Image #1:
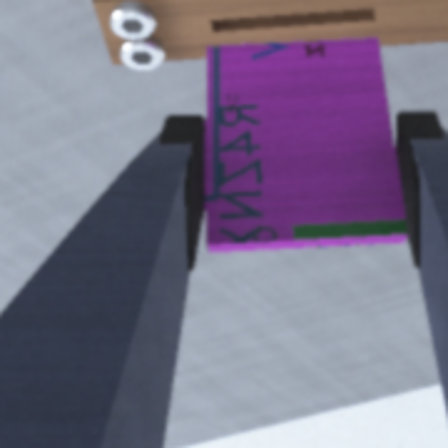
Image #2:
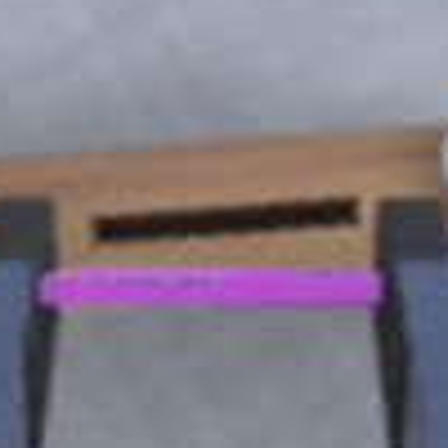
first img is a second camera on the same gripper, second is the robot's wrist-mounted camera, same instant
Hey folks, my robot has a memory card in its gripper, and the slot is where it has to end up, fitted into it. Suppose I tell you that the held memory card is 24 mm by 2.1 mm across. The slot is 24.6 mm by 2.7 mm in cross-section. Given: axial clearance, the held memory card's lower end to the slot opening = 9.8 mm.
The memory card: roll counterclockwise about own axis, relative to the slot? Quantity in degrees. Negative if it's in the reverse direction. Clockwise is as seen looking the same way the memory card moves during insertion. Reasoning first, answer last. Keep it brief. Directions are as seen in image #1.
Across its leading end, its midline runs from [206, 50] to [378, 41]
Matched to the slot, that would run from [207, 54] to [378, 37]
So it's rolled about 4° clockwise
Answer: -4
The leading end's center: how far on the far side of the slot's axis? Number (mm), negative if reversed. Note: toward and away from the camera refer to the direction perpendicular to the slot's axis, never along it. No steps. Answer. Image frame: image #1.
-5.5
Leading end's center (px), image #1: [292, 45]
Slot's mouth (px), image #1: [292, 20]
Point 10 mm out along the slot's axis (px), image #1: [293, 72]
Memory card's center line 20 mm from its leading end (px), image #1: [300, 161]
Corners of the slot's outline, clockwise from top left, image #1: [210, 20], [374, 8], [375, 20], [212, 32]
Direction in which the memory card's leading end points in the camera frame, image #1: [-0.04, -0.69, 0.73]
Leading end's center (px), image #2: [225, 280]
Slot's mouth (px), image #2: [225, 220]
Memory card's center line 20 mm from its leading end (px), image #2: [216, 286]
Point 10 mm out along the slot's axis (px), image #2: [225, 216]
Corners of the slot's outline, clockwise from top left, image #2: [89, 216], [357, 195], [360, 225], [92, 245]
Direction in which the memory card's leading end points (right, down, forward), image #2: [0.04, -0.02, 1.00]
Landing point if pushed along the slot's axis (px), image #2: [225, 281]
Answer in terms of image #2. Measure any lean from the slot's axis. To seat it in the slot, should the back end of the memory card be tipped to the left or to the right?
right
